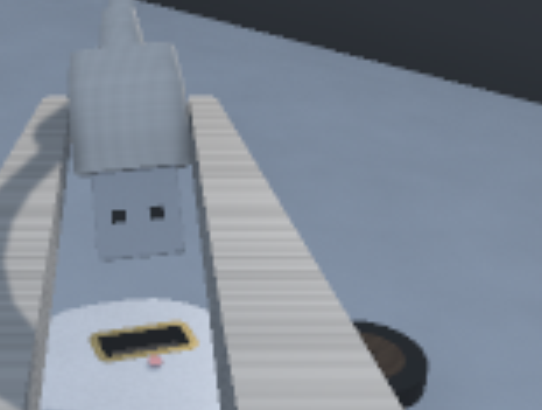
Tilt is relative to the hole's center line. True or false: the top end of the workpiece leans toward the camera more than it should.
False

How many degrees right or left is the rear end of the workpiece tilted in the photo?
7° left.

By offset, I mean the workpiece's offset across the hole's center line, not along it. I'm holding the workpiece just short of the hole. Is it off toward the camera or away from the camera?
It's off away from the camera.

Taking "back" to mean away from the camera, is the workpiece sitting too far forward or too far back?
too far back
